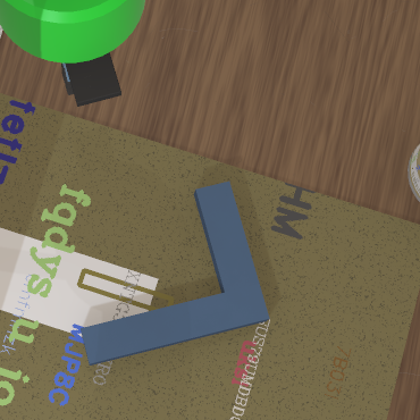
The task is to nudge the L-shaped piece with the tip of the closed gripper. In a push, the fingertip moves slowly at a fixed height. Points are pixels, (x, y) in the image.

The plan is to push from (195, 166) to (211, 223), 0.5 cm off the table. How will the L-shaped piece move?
It slides, and turns clockwise by about 5° (seen from above).

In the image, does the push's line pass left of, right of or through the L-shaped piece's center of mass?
Right of it

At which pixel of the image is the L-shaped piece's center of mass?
(193, 292)
